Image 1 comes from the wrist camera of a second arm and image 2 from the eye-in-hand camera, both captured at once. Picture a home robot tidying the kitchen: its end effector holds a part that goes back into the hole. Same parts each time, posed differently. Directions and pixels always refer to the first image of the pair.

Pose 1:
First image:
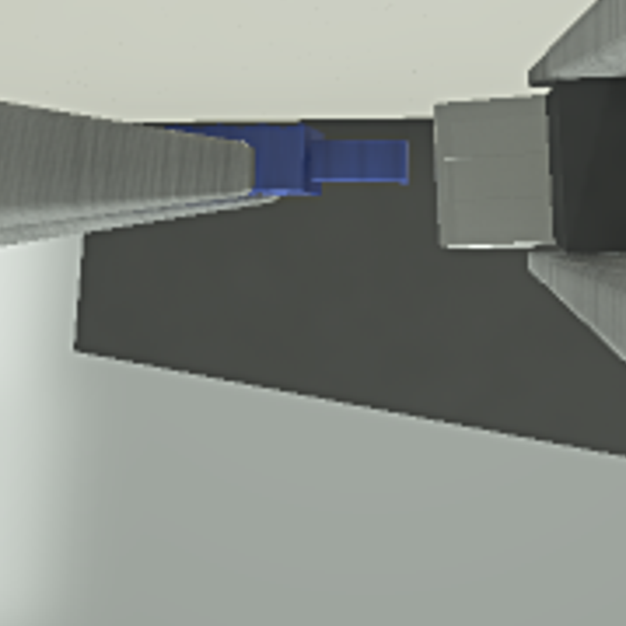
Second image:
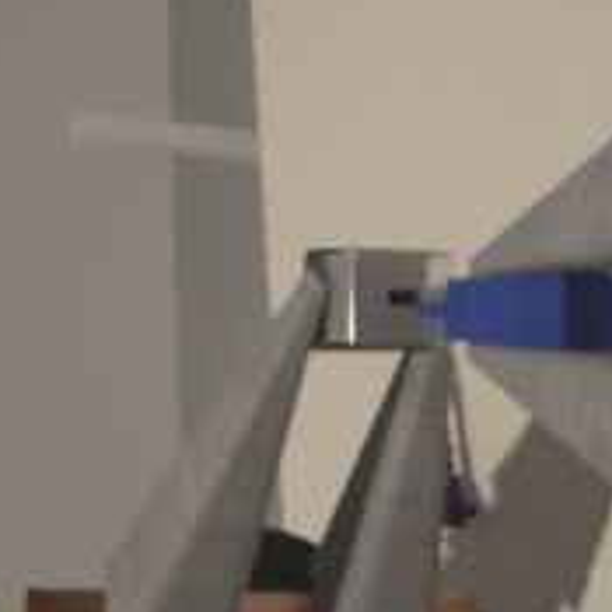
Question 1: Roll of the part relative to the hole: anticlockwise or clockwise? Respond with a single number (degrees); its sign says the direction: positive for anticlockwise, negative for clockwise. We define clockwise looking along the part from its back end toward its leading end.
0
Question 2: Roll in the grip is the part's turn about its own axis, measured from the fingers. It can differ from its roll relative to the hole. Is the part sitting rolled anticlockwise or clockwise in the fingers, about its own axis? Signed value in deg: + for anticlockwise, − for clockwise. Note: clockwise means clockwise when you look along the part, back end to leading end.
0
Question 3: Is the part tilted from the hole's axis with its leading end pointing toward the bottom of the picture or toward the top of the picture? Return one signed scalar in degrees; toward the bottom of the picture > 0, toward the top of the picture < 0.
4
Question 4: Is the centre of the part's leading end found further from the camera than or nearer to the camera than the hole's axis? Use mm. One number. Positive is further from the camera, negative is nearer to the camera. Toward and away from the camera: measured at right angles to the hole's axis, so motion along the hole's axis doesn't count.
-2
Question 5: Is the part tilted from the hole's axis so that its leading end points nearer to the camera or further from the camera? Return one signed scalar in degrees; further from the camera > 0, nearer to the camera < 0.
1
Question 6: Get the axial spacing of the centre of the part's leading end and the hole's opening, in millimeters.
5

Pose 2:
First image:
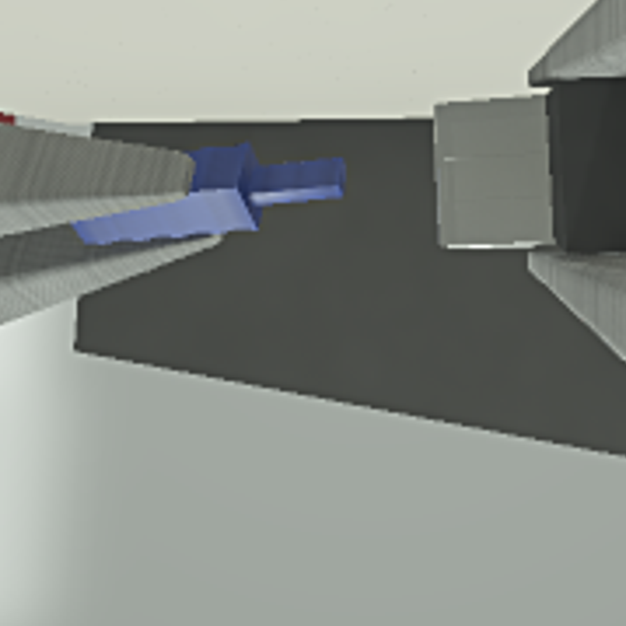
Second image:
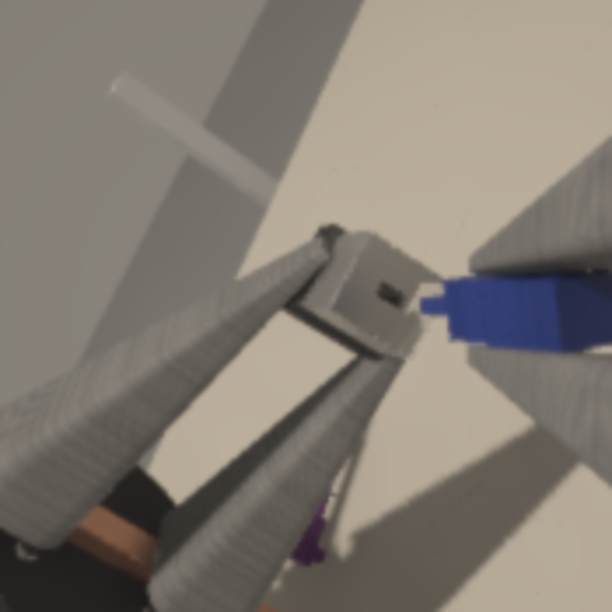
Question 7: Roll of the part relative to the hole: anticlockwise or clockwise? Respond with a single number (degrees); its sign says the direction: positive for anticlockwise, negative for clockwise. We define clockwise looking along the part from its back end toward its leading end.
38
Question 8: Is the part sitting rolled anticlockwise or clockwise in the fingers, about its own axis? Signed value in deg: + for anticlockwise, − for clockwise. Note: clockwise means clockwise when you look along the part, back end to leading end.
10
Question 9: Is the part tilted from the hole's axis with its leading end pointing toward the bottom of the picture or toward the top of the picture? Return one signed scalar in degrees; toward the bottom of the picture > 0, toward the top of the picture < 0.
-2
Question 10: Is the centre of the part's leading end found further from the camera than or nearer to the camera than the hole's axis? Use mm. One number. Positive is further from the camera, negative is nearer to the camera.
0
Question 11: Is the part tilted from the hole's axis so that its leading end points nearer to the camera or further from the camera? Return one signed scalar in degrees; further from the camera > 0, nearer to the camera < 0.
1
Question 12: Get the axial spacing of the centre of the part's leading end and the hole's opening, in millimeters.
15

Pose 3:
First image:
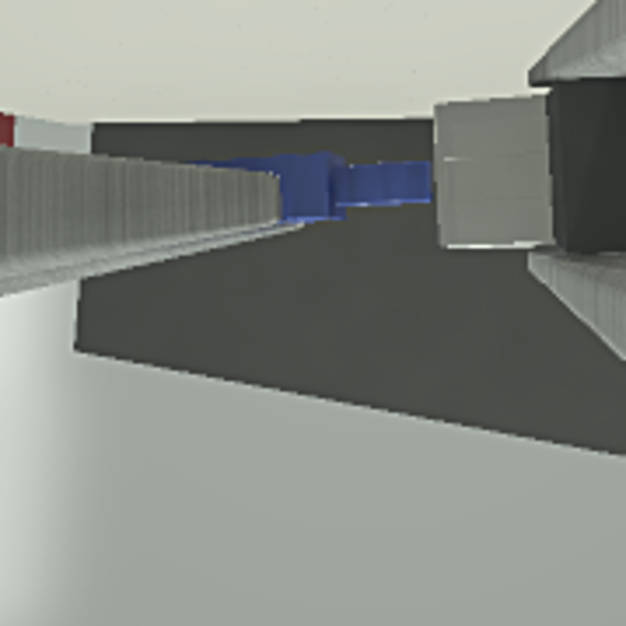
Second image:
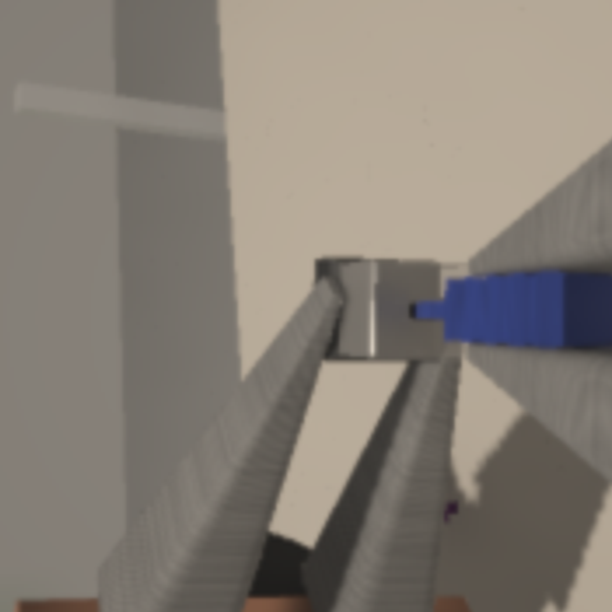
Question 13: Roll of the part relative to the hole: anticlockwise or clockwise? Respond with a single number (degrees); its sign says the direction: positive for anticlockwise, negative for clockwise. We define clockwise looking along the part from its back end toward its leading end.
0
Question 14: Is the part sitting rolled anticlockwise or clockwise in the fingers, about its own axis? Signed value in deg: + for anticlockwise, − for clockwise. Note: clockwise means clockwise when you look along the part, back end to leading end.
0
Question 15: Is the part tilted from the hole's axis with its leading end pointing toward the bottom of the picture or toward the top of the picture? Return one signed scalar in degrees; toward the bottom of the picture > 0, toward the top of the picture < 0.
0
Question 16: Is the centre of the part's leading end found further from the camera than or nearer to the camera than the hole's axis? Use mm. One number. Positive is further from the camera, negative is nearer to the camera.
0
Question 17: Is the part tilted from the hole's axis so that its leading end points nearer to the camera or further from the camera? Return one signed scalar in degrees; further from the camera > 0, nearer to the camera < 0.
0
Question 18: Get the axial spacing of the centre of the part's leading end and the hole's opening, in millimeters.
2
